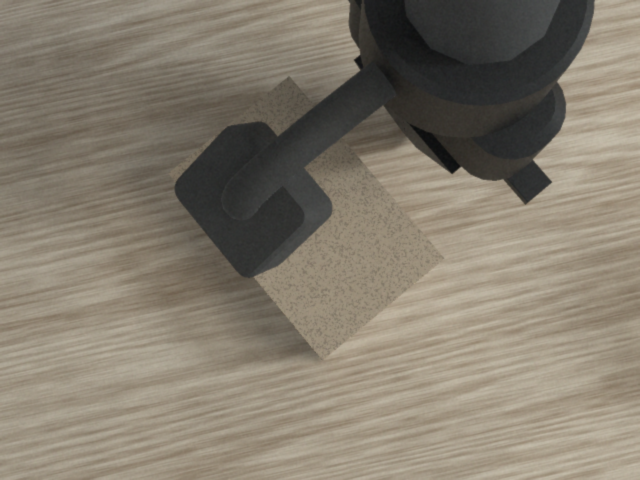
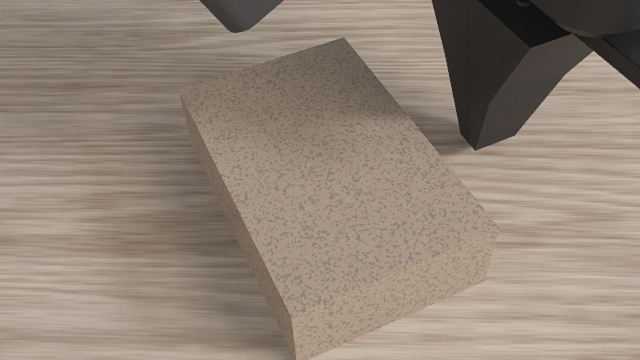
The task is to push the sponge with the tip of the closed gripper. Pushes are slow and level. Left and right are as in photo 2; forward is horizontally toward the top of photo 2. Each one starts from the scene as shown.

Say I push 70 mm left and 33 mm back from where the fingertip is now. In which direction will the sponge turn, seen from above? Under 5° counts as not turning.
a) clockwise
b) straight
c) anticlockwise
b

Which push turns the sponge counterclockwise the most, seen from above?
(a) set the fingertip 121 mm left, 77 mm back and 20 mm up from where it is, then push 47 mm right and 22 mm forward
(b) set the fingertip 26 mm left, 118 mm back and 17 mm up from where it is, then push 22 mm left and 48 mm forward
(a)

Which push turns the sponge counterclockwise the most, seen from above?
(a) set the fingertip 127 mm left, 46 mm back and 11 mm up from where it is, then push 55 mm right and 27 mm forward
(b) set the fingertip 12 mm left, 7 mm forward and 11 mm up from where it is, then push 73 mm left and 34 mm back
(b)

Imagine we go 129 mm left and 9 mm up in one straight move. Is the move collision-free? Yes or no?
No

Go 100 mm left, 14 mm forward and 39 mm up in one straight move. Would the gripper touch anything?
Yes

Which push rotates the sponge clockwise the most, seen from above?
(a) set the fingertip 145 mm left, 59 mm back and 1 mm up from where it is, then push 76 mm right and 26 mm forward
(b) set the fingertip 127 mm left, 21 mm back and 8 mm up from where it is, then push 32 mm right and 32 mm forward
(b)

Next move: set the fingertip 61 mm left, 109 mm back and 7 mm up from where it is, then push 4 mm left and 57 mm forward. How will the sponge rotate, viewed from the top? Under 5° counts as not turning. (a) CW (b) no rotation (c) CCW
b

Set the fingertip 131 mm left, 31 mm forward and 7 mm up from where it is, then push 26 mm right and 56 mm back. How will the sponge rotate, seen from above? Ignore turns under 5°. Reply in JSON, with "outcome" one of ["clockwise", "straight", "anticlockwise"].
{"outcome": "anticlockwise"}

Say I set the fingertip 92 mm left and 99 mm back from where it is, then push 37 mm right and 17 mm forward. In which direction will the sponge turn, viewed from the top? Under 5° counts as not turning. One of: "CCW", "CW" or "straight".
CCW

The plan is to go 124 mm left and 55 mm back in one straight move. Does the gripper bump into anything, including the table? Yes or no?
Yes

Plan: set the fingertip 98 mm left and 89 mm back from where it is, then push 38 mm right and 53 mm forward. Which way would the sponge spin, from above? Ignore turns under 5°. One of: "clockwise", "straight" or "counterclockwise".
counterclockwise

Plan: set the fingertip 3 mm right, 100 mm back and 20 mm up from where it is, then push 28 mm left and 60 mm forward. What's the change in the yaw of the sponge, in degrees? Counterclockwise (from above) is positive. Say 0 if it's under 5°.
13

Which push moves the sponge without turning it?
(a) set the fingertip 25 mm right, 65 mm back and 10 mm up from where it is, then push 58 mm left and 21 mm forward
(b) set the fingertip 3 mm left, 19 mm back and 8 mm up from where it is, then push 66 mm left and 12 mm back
(b)

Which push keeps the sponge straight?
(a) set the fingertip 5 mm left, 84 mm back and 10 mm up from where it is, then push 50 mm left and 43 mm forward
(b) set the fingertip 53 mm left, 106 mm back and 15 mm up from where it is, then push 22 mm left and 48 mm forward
(a)
